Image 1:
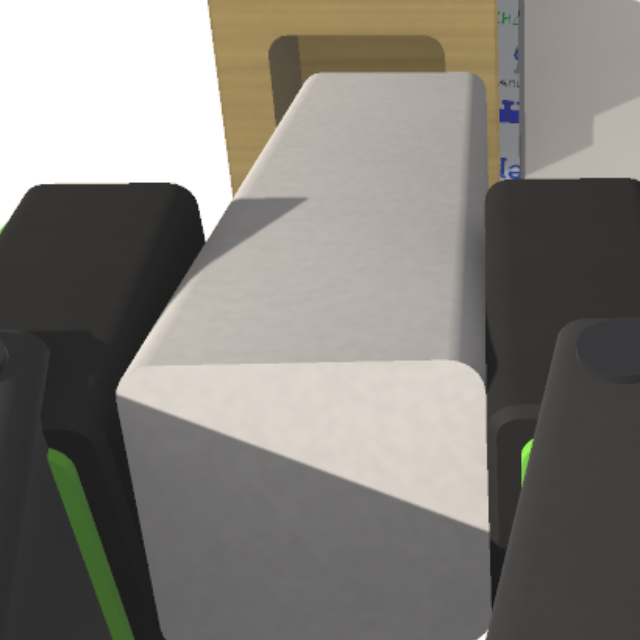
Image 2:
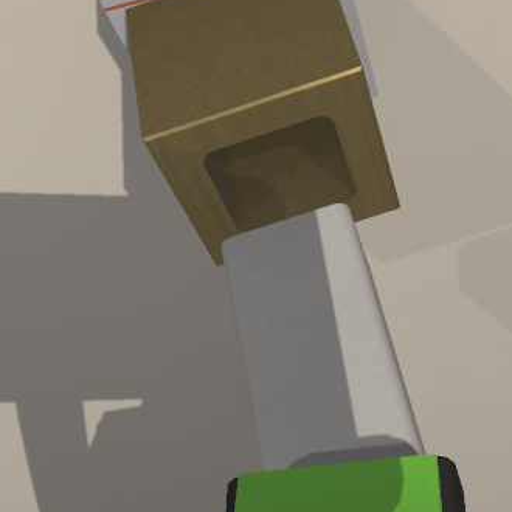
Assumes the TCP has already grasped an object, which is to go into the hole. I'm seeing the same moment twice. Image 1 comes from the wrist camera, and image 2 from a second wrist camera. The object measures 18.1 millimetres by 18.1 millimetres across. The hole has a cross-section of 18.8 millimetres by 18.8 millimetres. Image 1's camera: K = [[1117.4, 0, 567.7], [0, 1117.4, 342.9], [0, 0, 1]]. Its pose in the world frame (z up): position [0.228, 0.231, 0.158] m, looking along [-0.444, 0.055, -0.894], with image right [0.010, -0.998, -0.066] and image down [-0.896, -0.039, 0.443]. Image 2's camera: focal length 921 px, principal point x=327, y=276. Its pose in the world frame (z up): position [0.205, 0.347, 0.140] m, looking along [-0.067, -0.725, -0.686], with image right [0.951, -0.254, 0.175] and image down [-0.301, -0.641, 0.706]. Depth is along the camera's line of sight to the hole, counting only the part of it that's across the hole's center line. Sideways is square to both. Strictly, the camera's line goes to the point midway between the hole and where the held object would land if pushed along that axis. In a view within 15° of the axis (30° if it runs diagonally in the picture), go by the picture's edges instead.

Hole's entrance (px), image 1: x=361, y=121
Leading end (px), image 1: x=399, y=161
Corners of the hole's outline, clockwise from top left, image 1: x=266, y=35, x=444, y=34, x=450, y=201, x=284, y=203
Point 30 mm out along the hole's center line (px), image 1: x=327, y=214
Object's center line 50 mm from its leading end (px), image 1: x=343, y=400
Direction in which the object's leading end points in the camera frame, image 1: [-0.06, -0.44, 0.89]
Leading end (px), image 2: x=298, y=259
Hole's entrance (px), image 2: x=282, y=177
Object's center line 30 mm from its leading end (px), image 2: x=345, y=450
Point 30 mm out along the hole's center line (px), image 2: x=326, y=352
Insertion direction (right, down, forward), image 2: [-0.21, -0.78, 0.59]
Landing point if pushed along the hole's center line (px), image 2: x=284, y=200
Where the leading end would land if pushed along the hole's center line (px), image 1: x=406, y=131
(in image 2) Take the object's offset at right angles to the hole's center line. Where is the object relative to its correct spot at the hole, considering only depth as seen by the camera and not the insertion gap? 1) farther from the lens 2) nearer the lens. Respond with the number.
1
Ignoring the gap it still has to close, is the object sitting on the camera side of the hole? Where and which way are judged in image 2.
No
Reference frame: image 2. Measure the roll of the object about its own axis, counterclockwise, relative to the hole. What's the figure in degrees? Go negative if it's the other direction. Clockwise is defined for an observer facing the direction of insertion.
0
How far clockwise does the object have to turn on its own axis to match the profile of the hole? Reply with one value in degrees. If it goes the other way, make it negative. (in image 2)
0
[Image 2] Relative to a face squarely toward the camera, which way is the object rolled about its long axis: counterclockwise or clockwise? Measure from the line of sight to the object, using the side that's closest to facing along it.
Counterclockwise
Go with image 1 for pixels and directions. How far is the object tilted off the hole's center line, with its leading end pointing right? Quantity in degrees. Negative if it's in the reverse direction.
0
